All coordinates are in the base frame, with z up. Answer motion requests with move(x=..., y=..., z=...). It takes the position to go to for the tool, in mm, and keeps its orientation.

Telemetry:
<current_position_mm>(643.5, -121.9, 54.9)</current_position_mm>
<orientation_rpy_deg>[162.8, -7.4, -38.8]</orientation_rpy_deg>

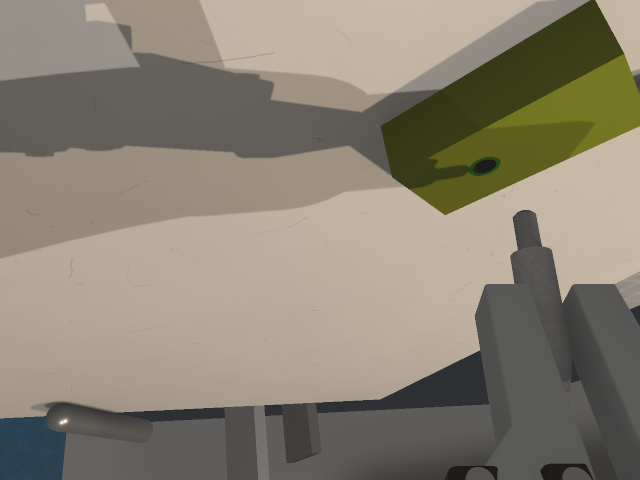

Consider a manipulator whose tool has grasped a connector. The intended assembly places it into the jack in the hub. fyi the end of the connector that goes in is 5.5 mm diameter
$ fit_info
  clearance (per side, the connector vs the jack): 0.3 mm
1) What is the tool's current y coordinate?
-121.9
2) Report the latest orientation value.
[162.8, -7.4, -38.8]
